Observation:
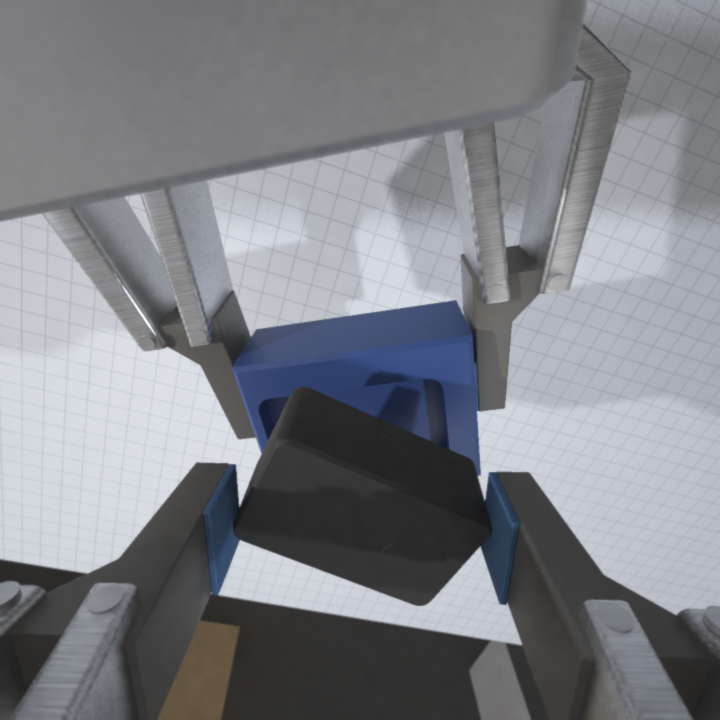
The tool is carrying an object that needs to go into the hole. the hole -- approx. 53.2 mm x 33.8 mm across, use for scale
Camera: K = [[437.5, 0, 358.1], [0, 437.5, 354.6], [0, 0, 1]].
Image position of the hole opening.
(356, 437)

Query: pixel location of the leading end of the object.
(363, 466)

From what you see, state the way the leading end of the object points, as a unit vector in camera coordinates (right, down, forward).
[0.05, -0.44, 0.90]

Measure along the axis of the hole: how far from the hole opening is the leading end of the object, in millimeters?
13.8 mm

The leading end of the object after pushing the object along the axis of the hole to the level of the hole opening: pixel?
(364, 434)

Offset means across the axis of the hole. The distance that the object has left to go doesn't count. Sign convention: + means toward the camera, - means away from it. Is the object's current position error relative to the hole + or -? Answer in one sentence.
The error is +.

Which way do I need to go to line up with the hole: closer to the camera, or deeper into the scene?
Deeper into the scene.

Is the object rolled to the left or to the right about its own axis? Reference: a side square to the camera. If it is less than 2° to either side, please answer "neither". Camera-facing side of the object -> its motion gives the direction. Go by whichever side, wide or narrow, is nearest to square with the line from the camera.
Right

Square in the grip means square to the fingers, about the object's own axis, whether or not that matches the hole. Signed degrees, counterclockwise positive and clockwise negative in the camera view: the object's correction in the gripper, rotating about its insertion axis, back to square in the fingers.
25°

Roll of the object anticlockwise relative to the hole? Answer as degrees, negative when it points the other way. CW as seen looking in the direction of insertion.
-36

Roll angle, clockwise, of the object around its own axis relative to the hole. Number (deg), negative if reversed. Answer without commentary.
36

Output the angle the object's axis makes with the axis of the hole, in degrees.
1°
